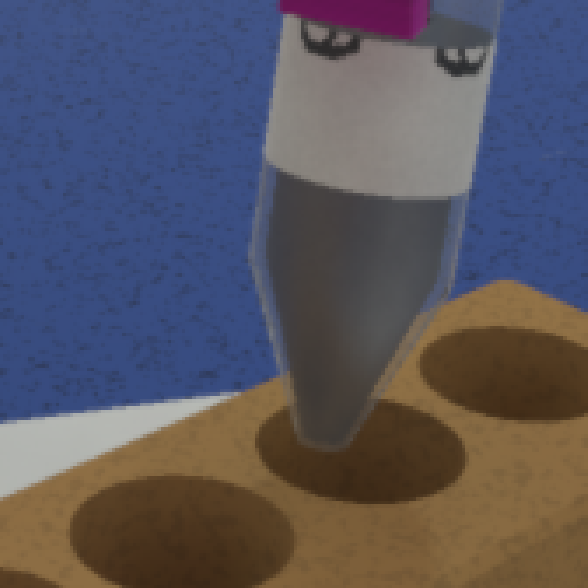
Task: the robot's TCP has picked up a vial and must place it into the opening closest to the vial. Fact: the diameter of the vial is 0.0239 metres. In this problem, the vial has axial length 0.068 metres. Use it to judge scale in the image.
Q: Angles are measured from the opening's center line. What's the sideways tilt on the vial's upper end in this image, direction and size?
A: Right, 4.0°
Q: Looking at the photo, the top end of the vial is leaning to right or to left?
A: right
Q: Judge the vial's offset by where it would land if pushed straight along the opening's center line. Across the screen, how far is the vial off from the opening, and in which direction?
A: 4.7 mm to the left
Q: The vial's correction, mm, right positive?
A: 4.7 mm
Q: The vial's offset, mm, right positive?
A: -4.7 mm
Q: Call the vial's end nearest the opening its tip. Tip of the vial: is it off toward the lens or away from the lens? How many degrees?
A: Toward the lens, 9.7°
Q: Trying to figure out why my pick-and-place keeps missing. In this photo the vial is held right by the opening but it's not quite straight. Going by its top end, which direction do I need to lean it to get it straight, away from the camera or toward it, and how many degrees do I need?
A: Toward the camera, 9.7°
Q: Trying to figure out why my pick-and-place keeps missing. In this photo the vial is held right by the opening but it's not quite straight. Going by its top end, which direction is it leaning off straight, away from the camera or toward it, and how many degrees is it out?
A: Away from the camera, 9.7°
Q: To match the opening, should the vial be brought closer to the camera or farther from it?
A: Farther
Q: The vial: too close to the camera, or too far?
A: Too close
